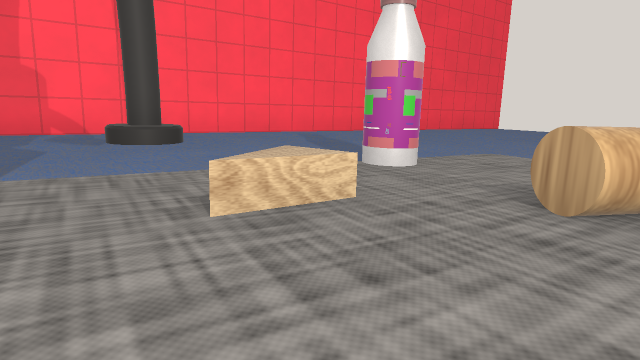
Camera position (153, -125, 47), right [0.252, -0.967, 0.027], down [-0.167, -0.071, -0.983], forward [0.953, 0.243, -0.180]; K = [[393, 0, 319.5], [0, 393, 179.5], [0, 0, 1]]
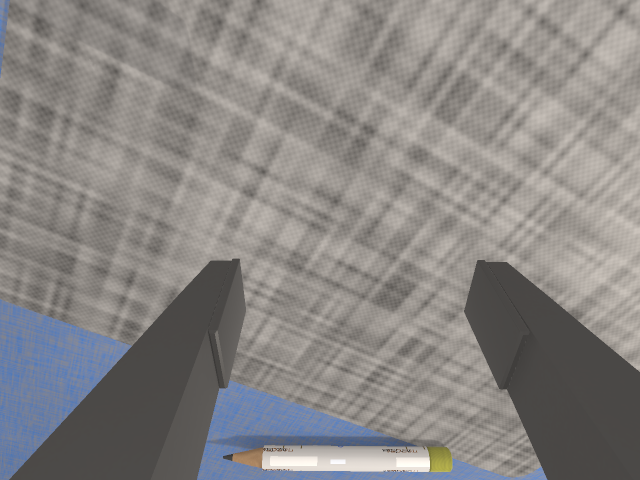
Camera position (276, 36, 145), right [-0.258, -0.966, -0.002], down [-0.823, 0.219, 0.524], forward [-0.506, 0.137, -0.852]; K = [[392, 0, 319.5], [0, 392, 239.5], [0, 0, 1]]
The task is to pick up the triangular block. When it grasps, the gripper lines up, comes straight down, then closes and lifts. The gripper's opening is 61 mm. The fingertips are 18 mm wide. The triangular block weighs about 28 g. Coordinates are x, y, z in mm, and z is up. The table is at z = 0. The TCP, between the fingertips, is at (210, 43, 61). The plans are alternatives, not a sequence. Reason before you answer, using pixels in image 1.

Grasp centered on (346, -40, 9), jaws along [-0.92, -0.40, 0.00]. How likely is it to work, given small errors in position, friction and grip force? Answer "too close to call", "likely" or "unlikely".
Open fingertips: (254, 169) and (253, 189)
Their height above the table: 9 mm
Way in: a finger hits the triangular block at (272, 157).
Answer: unlikely

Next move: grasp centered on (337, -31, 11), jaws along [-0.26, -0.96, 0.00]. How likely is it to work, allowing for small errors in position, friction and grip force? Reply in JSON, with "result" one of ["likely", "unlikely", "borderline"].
Open fingertips: (190, 168) and (279, 181)
Their height above the table: 11 mm
Way in: a finger hits the triangular block at (292, 154).
Answer: {"result": "unlikely"}
